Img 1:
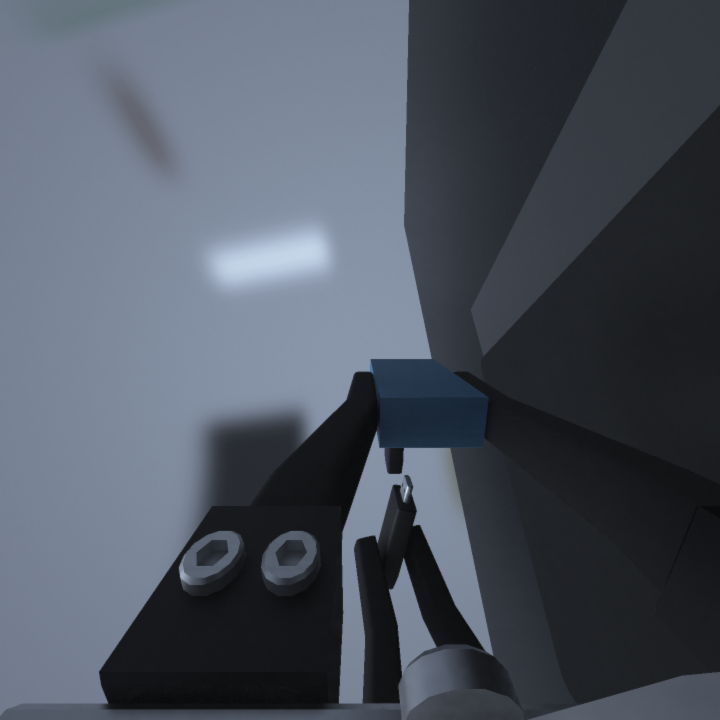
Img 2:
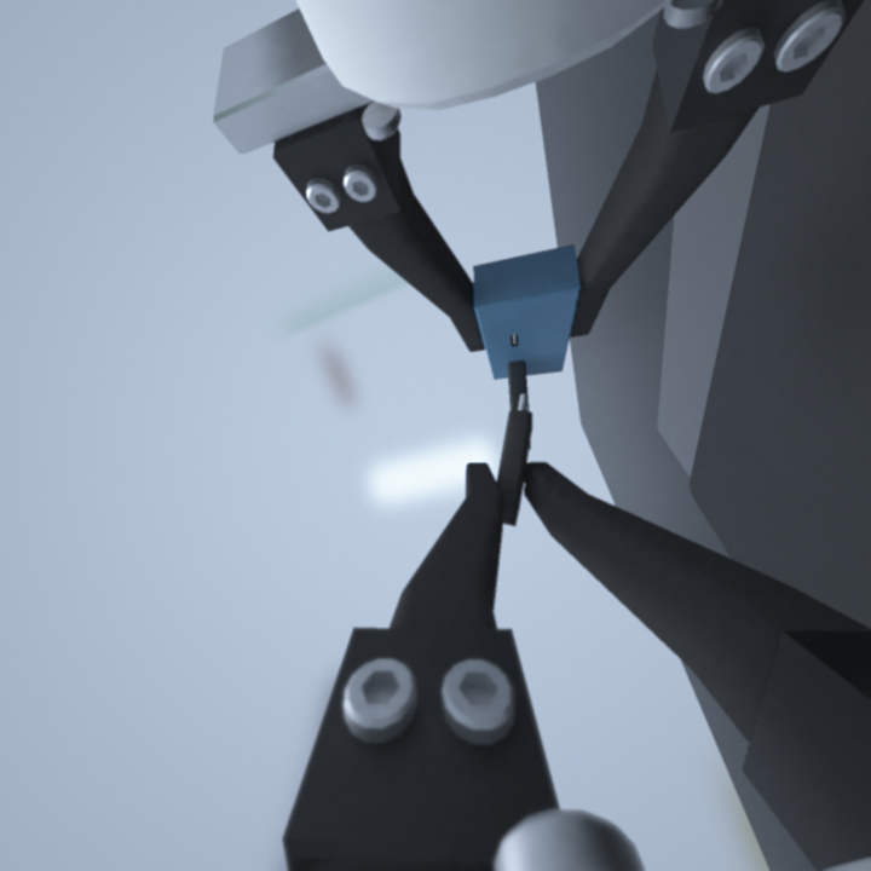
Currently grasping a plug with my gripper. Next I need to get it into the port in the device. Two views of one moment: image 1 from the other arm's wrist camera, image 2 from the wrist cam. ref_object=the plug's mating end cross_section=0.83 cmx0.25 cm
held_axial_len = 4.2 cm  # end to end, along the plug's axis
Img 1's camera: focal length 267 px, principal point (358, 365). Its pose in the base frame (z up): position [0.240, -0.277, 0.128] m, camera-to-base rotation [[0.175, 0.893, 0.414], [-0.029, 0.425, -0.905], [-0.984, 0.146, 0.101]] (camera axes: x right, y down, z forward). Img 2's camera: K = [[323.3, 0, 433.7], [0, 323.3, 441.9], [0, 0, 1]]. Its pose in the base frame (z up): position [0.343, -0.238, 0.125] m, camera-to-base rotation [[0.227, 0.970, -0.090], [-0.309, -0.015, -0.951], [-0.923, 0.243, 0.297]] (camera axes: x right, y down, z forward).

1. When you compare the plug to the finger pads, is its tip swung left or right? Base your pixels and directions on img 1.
right
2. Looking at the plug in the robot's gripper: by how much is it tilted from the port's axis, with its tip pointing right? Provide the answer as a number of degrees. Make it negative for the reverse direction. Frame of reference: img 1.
11
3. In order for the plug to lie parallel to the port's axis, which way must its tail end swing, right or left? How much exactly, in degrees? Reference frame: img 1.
11 degrees right
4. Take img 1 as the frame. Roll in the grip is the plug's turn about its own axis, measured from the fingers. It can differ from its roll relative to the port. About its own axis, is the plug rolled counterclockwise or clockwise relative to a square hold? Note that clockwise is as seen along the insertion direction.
counterclockwise
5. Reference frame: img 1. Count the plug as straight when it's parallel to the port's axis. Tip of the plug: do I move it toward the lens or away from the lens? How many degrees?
Toward the lens, 5°
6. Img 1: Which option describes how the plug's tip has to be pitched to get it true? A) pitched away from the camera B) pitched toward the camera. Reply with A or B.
B
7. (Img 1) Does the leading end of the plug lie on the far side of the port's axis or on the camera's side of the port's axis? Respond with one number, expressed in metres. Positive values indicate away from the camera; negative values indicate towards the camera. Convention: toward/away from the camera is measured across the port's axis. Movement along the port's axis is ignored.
-0.0032
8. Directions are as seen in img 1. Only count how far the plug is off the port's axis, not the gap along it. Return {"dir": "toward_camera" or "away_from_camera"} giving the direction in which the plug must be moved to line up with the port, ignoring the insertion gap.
{"dir": "away_from_camera"}
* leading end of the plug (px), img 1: (408, 480)
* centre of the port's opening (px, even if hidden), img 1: (403, 417)
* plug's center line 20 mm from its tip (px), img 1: (396, 525)
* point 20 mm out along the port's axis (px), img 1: (401, 464)
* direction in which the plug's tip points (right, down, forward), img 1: [0.21, -0.96, -0.17]
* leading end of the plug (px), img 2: (524, 398)
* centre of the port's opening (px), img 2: (514, 340)
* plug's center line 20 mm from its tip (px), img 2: (515, 454)
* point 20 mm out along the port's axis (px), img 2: (517, 390)
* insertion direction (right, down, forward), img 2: [0.00, -0.97, 0.24]
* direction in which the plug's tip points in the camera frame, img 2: [0.22, -0.95, 0.22]
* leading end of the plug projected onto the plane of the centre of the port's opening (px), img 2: (520, 334)
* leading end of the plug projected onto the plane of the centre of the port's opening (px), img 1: (411, 421)
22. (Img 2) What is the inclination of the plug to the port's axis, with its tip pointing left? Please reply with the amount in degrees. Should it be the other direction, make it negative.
-12
